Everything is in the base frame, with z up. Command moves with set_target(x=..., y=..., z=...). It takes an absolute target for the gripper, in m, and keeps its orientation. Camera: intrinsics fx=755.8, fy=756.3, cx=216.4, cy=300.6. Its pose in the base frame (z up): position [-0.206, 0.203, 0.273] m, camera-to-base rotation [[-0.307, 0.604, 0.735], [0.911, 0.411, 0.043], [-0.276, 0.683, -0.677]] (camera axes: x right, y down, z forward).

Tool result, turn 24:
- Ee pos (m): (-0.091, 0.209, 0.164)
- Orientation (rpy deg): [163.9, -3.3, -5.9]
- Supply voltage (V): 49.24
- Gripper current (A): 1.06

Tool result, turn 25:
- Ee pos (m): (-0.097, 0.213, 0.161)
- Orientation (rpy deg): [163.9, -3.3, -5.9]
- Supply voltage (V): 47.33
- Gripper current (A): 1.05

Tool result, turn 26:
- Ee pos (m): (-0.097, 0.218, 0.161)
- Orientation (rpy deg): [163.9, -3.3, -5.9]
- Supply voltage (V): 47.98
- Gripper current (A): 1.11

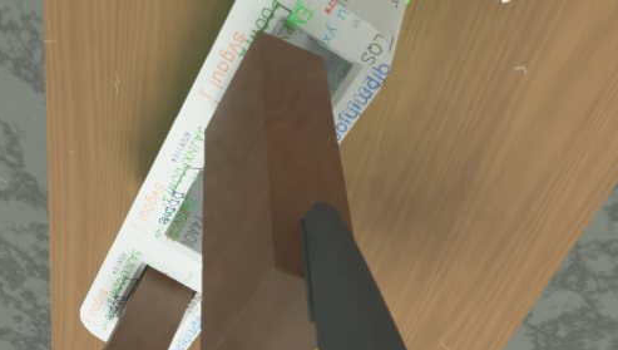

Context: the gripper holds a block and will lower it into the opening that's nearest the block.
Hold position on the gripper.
set_target(x=-0.097, y=0.218, z=0.161)
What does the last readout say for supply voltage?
47.98 V
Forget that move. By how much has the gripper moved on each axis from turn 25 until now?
(0.000, 0.005, 0.000)
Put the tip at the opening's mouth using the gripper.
set_target(x=-0.096, y=0.224, z=0.156)
